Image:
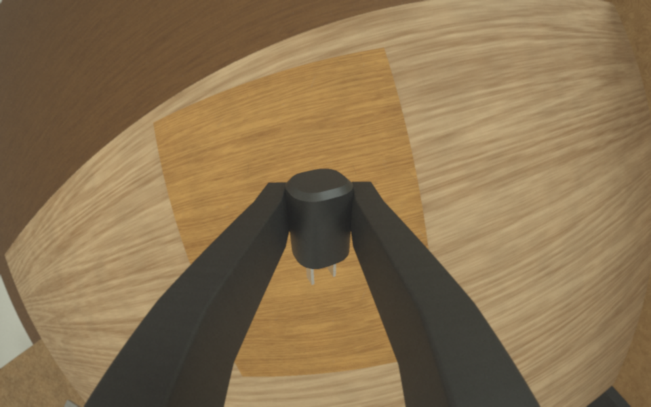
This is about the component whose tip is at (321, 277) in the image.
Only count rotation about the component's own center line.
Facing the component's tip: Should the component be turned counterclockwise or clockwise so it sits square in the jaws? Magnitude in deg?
27° counterclockwise
